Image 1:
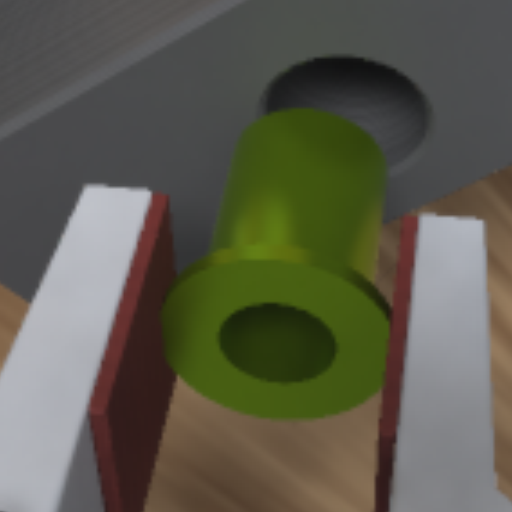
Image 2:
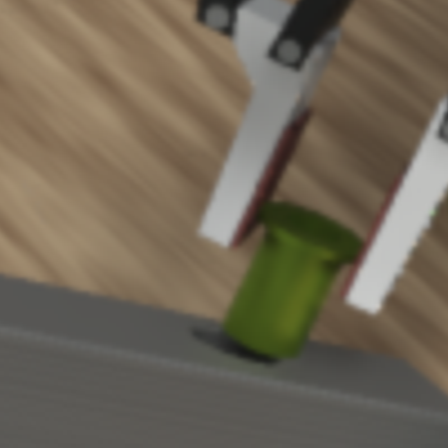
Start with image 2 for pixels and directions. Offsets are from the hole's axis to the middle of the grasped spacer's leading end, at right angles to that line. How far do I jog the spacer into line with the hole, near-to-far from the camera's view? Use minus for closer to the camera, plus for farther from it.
-5.2 mm
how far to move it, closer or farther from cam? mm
closer, 5.2 mm
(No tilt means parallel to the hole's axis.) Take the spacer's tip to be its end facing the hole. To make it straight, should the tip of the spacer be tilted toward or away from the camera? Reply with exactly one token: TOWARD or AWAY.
TOWARD
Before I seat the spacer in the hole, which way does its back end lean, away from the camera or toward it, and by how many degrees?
Toward the camera, by 6 degrees.
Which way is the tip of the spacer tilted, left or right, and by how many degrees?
Left, 2 degrees
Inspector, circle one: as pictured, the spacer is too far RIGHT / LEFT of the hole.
Right
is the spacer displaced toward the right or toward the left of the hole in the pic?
toward the right
